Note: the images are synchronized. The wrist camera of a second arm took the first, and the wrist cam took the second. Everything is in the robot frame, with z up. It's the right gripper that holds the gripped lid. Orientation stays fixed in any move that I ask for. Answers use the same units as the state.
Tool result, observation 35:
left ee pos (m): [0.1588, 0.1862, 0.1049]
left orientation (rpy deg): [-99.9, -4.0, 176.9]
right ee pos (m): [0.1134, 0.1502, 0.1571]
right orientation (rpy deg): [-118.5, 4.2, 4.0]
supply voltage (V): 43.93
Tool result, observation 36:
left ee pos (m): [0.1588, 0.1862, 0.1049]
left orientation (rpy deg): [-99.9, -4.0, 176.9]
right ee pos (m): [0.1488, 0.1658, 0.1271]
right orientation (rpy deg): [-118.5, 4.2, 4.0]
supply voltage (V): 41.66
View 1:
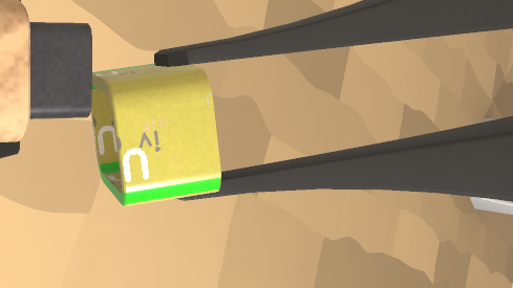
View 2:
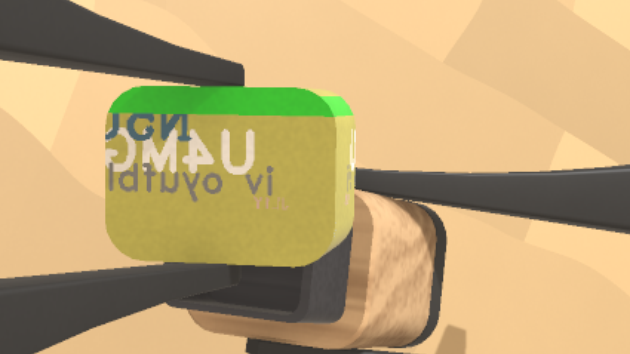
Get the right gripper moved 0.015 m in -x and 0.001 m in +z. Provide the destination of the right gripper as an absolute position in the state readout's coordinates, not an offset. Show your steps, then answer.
Now at [0.1488, 0.1658, 0.1271]
Move by [-0.0150, 0.0000, 0.0010]
x: 0.1488 - 0.0150 = 0.1338
y: 0.1658 + 0.0000 = 0.1658
z: 0.1271 + 0.0010 = 0.1281
So: [0.1338, 0.1658, 0.1281]
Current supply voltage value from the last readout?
41.66 V
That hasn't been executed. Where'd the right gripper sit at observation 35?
[0.1134, 0.1502, 0.1571]
